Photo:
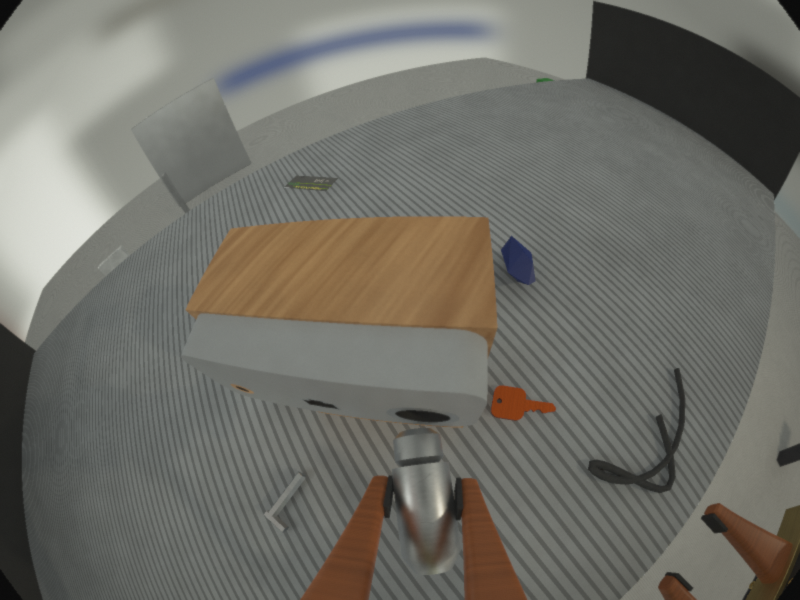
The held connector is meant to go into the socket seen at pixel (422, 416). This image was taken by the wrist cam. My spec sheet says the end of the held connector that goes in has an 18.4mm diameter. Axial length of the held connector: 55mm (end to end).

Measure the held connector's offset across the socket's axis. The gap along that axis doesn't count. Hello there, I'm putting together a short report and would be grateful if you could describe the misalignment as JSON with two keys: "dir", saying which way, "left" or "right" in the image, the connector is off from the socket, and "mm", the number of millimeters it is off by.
{"dir": "left", "mm": 1.9}

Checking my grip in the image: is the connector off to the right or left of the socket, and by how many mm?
Left, 1.9 mm

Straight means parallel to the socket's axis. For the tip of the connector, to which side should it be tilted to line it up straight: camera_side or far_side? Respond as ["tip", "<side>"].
["tip", "camera_side"]

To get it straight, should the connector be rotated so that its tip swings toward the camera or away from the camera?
Toward the camera

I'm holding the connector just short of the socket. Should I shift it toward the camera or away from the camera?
I should shift it toward the camera.

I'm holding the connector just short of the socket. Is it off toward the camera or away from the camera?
It's off away from the camera.

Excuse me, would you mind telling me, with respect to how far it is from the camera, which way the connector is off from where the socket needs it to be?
Too far from the camera

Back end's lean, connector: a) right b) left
a
